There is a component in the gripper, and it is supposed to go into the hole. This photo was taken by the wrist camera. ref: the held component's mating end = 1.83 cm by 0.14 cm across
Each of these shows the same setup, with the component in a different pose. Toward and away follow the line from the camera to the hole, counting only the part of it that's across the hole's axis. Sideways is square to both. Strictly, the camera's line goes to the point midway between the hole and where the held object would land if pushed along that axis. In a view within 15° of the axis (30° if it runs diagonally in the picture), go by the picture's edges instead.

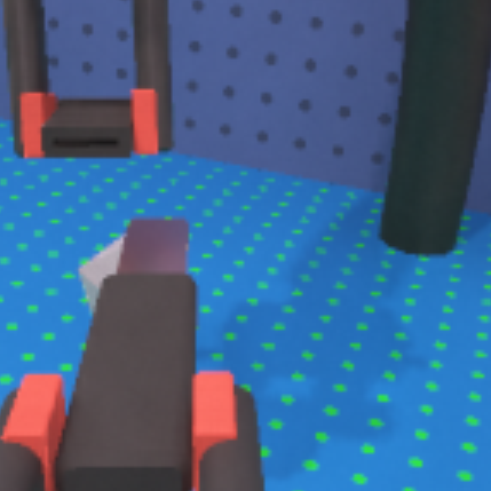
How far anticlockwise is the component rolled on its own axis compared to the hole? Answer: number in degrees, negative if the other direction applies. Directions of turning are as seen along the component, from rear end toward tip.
0

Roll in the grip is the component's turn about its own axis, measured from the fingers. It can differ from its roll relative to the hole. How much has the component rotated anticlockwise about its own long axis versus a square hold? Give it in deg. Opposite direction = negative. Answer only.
0

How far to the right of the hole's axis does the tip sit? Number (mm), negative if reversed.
28
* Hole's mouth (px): (85, 142)

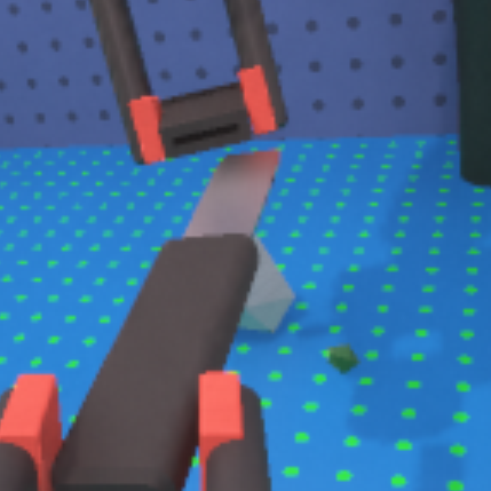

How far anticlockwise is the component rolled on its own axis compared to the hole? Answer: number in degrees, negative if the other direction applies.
-1

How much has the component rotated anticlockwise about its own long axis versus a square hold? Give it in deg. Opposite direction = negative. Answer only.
13

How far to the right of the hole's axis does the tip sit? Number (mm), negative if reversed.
14
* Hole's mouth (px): (205, 134)

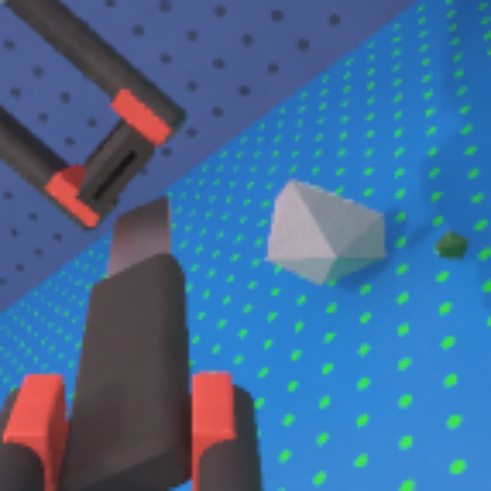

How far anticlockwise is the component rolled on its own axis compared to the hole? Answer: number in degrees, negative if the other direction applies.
-22

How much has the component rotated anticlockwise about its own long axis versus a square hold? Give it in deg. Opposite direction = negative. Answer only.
26

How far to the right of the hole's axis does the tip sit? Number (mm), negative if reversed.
10
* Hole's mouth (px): (114, 175)

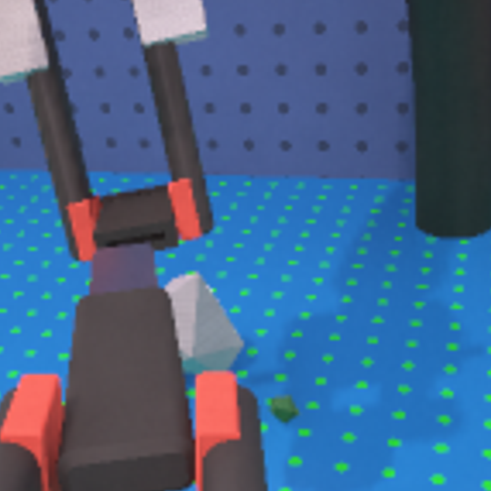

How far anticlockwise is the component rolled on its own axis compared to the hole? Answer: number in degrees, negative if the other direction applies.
-5

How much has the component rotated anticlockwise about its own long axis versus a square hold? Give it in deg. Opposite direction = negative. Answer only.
5

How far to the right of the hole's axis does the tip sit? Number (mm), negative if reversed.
-3
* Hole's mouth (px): (135, 240)

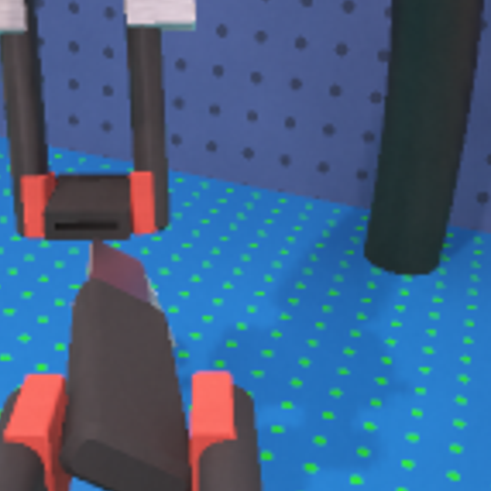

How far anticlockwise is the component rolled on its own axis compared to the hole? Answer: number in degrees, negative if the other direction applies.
-32

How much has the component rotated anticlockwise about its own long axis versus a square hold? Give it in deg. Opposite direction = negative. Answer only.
-31

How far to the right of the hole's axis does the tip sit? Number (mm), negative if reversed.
11
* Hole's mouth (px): (86, 226)

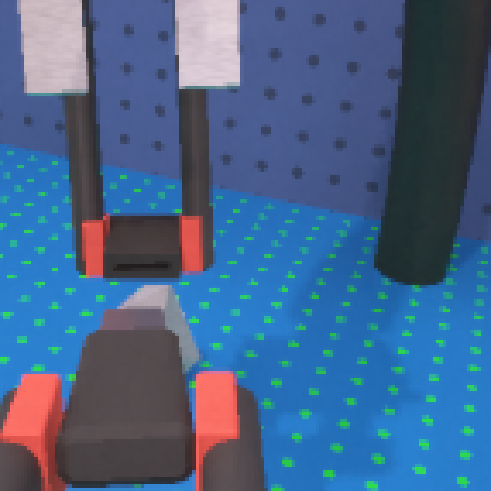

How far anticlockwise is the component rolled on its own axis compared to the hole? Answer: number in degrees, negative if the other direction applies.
0

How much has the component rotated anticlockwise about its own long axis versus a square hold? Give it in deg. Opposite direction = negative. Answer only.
1

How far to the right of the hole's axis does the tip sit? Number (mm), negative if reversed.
0
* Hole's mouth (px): (141, 266)

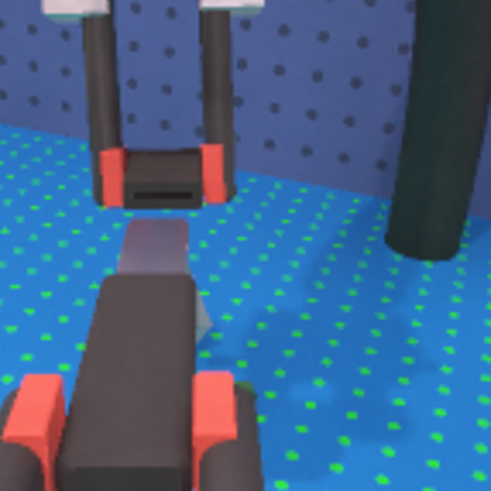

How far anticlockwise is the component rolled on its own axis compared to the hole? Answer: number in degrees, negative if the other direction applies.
0

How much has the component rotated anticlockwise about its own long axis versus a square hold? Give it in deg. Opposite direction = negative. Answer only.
0

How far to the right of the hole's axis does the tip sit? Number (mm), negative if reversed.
0
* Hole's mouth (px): (162, 195)

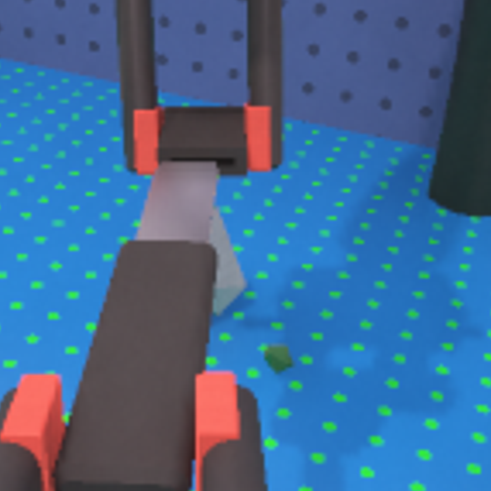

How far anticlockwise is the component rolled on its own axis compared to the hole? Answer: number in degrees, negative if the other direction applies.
0

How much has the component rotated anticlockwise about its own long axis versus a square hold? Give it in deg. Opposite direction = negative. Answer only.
0

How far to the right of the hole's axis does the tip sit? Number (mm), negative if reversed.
-4
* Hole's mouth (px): (201, 162)
